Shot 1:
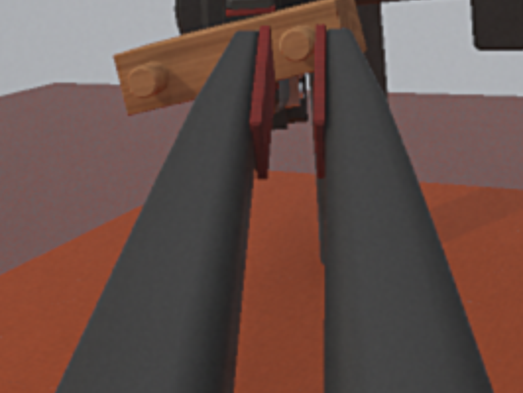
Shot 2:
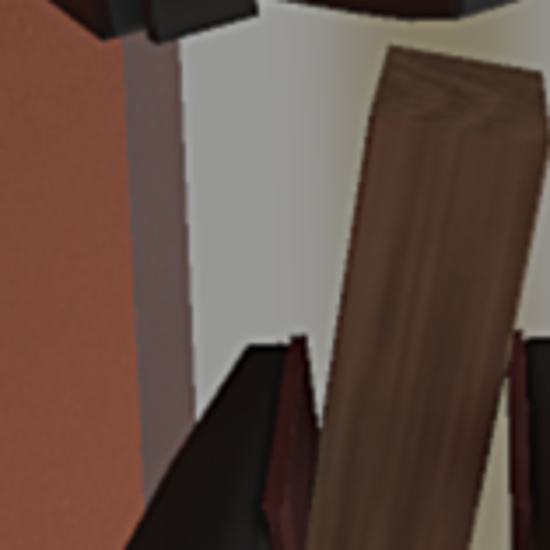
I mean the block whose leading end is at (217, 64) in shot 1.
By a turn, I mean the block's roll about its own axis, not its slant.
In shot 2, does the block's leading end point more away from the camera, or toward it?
away
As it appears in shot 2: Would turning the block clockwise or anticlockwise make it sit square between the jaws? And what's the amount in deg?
12° anticlockwise
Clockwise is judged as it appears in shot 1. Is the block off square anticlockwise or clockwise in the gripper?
anticlockwise
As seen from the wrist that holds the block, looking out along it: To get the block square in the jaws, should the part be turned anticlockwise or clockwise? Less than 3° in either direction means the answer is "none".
anticlockwise
